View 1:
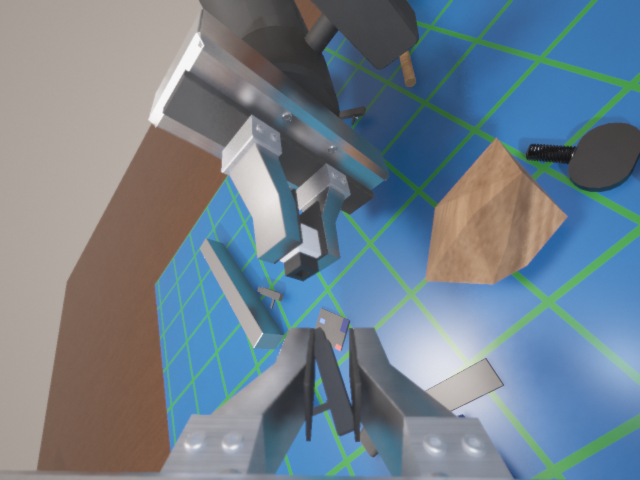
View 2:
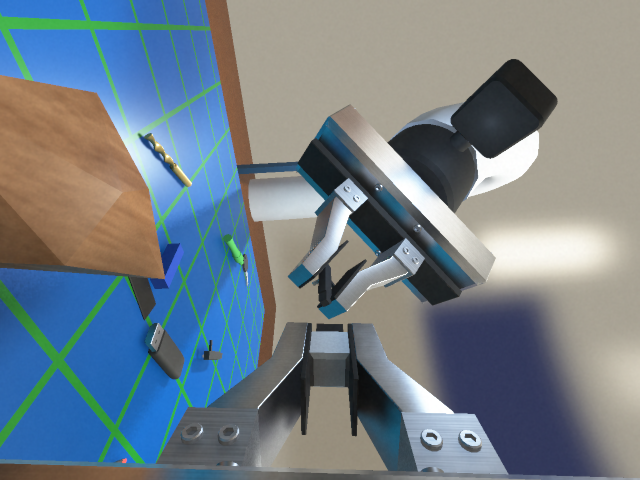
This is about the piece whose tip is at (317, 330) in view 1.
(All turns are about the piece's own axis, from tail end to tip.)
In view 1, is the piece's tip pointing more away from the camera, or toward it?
Away

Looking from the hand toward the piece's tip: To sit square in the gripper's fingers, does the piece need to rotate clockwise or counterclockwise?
Clockwise
